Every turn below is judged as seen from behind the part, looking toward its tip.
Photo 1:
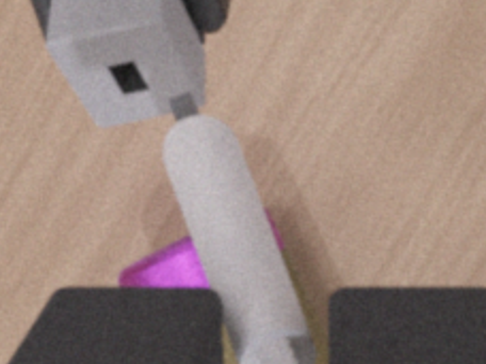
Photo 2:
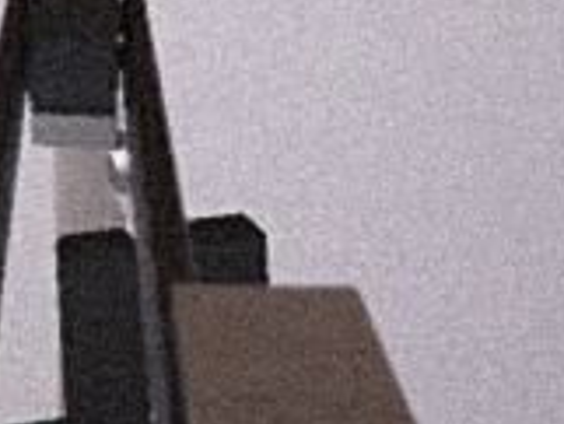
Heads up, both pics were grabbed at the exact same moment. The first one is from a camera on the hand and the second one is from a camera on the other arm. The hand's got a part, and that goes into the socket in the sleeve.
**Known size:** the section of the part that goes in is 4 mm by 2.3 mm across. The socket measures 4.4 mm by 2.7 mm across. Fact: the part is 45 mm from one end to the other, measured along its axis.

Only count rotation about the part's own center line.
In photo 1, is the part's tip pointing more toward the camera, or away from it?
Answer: away
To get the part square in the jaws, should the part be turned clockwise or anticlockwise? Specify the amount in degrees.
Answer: clockwise, 11°
